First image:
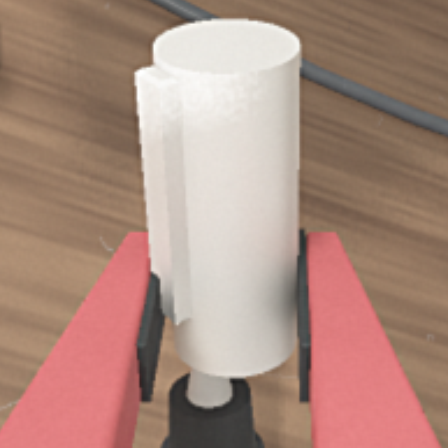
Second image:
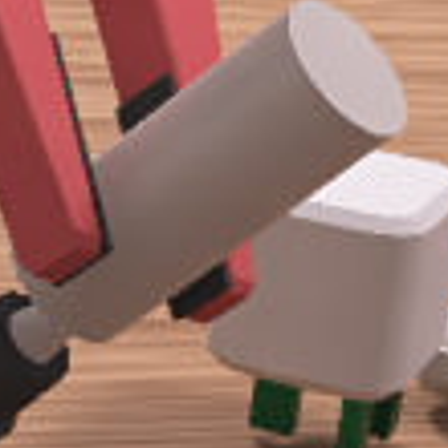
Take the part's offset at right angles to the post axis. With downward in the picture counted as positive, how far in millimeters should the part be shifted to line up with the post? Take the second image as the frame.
+3.1 mm
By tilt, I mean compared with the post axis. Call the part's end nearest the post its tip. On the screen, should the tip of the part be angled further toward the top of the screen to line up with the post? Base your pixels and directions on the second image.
Yes
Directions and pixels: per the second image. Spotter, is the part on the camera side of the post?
Yes
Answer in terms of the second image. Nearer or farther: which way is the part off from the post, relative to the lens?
Nearer
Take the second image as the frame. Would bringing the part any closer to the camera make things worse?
Yes
